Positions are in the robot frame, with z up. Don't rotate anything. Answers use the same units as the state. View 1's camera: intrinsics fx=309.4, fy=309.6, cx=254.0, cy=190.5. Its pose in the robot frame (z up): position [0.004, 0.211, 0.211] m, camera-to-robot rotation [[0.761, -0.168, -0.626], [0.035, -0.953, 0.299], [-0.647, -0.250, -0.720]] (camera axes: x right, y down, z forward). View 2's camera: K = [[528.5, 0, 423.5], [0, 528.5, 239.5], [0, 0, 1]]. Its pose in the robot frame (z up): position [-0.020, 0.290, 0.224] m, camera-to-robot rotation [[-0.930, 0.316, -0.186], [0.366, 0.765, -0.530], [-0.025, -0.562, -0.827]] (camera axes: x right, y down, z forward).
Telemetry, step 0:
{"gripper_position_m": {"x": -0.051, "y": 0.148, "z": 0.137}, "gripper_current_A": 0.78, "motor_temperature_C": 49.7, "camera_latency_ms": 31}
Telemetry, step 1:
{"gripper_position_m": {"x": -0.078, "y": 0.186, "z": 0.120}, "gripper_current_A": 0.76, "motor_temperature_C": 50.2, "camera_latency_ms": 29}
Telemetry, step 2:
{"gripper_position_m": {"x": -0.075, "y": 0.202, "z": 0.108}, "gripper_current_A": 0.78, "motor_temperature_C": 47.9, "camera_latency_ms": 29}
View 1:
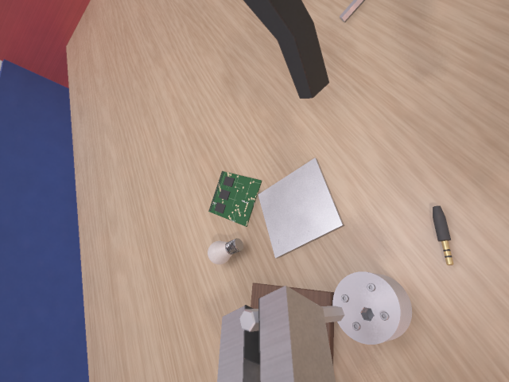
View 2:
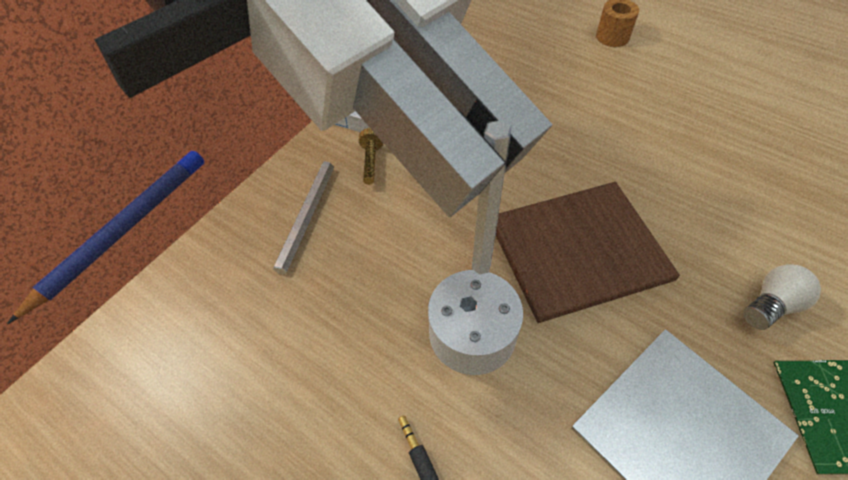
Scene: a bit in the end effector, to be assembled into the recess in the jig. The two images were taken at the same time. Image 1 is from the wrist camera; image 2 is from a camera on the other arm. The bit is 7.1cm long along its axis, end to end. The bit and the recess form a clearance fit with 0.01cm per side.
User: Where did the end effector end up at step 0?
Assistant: {"x": -0.051, "y": 0.148, "z": 0.137}
